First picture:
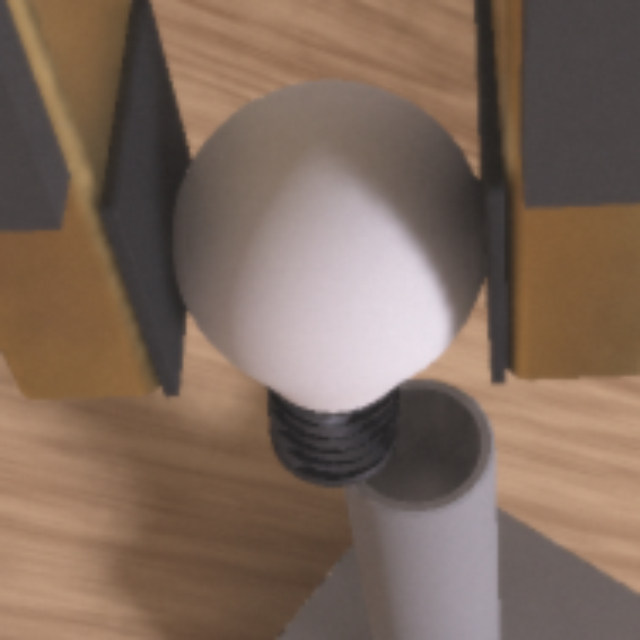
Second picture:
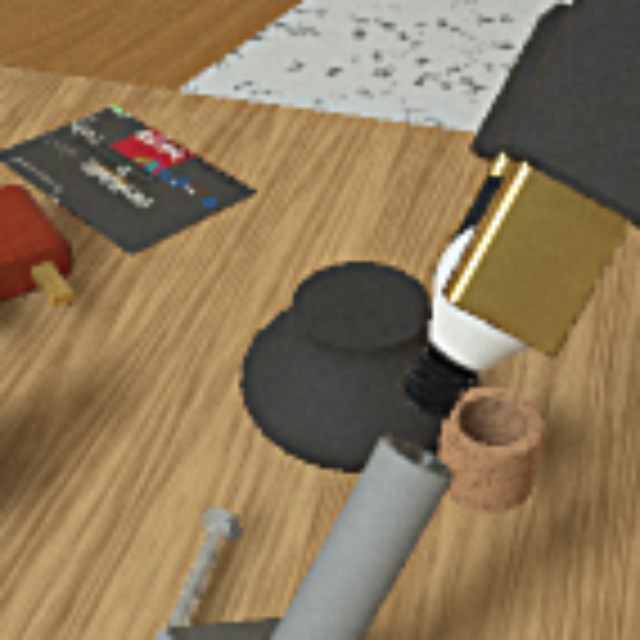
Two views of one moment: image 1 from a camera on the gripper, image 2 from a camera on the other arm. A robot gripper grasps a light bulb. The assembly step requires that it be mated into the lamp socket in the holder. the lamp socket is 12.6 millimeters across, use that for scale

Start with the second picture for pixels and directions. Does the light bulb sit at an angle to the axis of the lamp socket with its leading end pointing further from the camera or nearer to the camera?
further

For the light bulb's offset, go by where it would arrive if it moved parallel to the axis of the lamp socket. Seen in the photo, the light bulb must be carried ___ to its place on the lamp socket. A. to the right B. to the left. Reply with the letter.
A

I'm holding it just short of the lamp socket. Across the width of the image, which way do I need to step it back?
To the right.

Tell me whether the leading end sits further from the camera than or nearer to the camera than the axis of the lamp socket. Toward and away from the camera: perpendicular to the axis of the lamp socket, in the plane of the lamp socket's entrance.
further

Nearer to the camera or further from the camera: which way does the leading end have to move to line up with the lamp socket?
nearer

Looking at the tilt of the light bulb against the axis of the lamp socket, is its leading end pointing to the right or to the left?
left

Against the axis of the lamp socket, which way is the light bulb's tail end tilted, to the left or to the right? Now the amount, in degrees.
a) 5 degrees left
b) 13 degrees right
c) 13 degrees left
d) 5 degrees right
d
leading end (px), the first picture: (334, 435)
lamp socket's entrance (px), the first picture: (416, 443)
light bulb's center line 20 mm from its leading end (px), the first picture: (332, 294)
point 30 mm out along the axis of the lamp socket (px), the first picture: (396, 256)
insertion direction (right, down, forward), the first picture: [0.07, 0.62, 0.78]
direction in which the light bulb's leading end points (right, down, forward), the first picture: [-0.02, 0.68, 0.73]
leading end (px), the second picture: (421, 404)
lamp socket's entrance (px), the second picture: (418, 456)
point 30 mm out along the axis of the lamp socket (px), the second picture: (498, 313)
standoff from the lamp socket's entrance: 7 mm
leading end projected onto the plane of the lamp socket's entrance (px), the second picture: (403, 438)
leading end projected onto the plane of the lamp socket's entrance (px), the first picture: (341, 474)

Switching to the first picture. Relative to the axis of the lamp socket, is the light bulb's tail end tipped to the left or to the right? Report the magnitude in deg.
5 degrees right

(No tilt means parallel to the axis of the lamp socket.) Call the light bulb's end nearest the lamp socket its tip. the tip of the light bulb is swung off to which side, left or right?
left
